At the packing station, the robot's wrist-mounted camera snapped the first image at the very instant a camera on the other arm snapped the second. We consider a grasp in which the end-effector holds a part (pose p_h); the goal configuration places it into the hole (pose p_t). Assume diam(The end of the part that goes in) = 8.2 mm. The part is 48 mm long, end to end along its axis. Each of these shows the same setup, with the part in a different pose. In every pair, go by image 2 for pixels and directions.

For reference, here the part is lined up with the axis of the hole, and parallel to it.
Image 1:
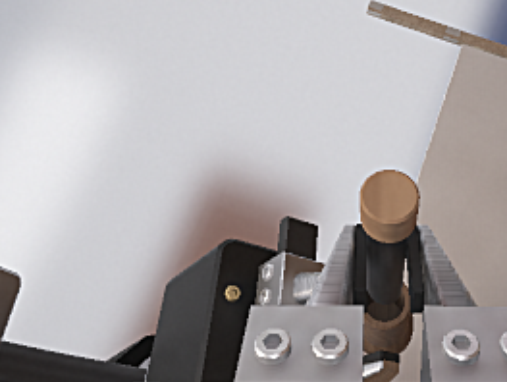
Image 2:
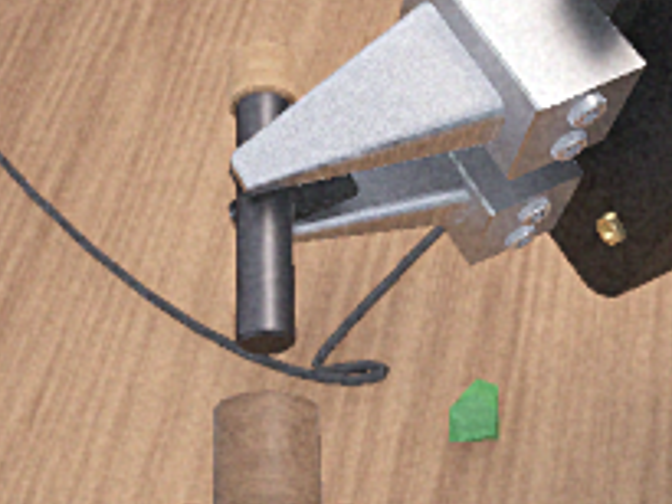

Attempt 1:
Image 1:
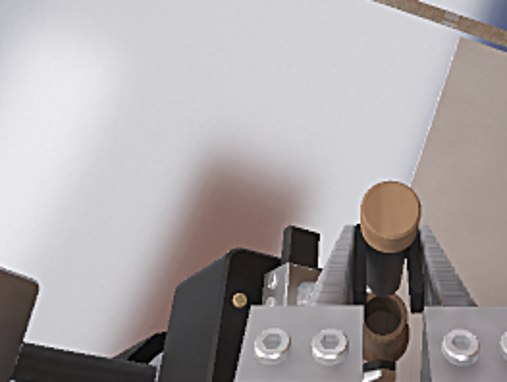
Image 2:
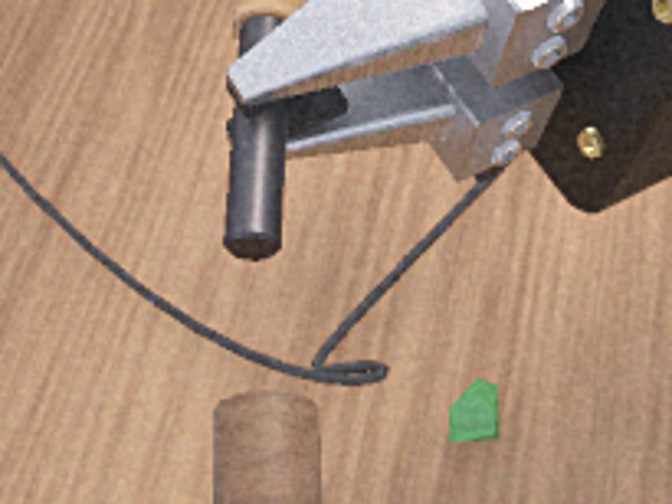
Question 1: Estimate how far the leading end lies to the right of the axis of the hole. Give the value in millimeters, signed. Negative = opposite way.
-1.8
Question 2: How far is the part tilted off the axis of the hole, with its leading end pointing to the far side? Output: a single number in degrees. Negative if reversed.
-0.4
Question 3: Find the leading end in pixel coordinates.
(251, 249)
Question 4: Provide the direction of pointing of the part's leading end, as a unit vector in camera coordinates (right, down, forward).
[-0.06, 0.89, -0.45]

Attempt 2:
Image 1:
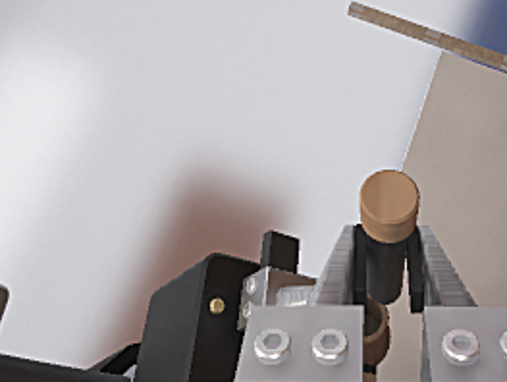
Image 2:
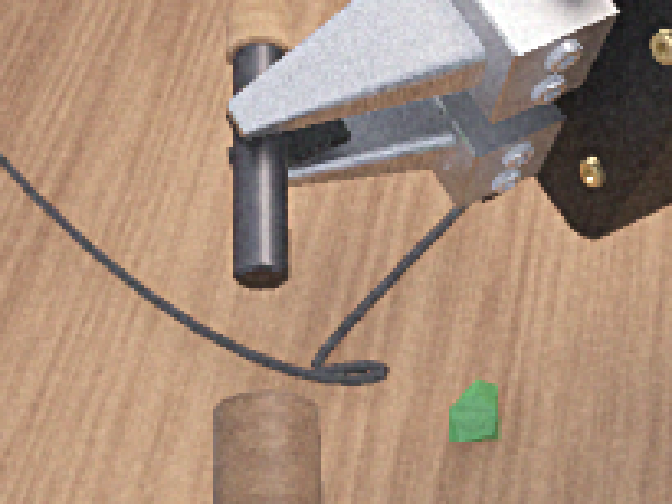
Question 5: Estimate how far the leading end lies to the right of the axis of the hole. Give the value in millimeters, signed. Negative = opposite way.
-0.4
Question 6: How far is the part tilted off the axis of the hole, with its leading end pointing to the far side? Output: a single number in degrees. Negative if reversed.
1.8
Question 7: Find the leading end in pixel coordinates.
(261, 280)
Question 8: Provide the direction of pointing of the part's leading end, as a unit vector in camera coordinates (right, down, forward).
[0.00, 0.91, -0.42]

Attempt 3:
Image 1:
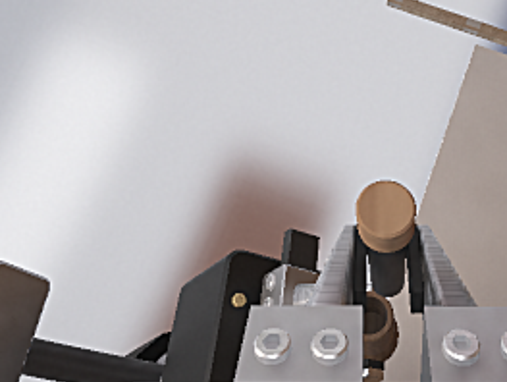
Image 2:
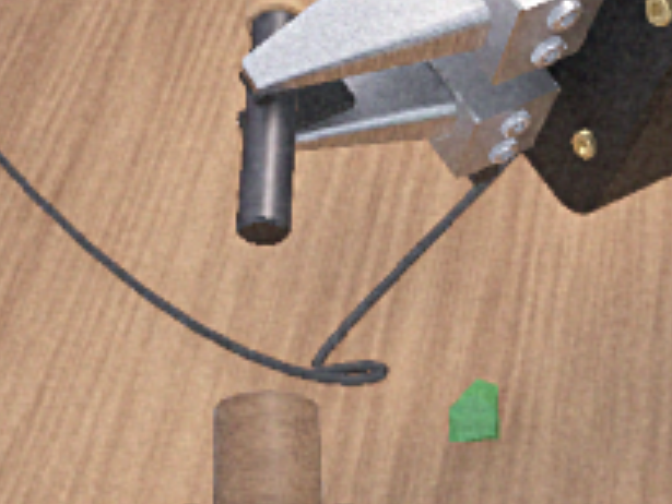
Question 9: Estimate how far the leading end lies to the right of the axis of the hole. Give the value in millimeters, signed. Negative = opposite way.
-0.2
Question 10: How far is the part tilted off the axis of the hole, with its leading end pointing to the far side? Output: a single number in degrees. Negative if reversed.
0.0
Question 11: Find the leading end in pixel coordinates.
(262, 234)
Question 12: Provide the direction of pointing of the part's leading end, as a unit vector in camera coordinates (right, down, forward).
[-0.07, 0.89, -0.44]
